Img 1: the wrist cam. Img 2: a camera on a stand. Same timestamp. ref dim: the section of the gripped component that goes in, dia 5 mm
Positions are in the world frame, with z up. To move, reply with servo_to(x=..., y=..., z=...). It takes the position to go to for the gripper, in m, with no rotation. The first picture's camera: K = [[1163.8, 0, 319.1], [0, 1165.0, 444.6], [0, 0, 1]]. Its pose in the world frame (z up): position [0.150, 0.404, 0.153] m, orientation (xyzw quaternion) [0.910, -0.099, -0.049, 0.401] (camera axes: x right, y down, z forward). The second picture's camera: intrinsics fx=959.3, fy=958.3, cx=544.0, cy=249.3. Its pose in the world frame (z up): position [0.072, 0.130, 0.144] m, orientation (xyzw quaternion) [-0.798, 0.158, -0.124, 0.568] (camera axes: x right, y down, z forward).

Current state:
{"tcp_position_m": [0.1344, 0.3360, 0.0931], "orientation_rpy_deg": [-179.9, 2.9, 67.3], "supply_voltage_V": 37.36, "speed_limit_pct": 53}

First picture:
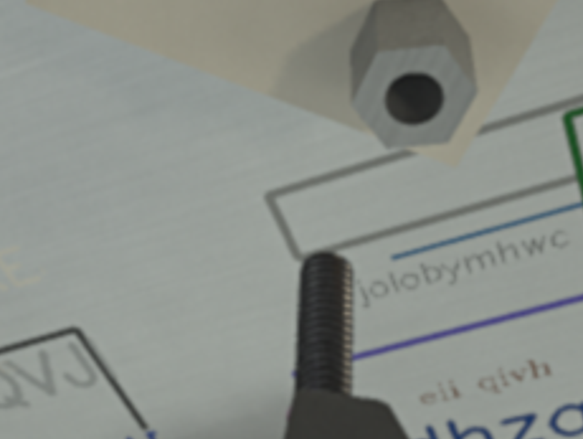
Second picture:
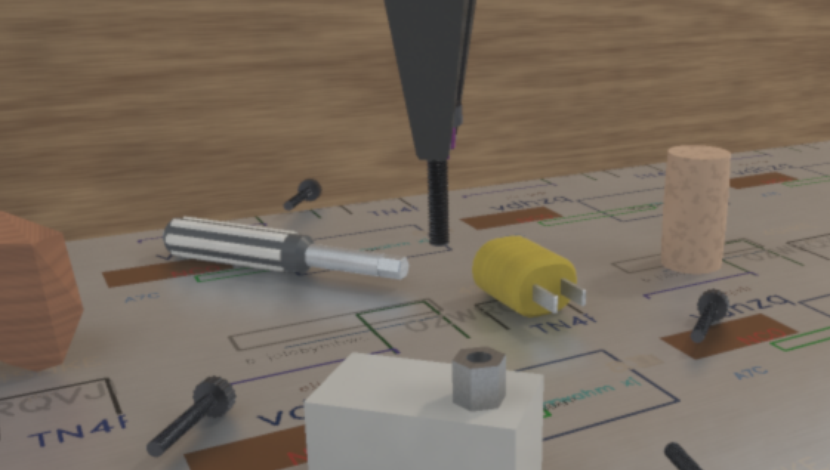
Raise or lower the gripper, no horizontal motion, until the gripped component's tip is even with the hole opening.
servo_to(x=0.1344, y=0.3360, z=0.0629)
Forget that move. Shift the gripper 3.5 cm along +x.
servo_to(x=0.1694, y=0.3360, z=0.0931)
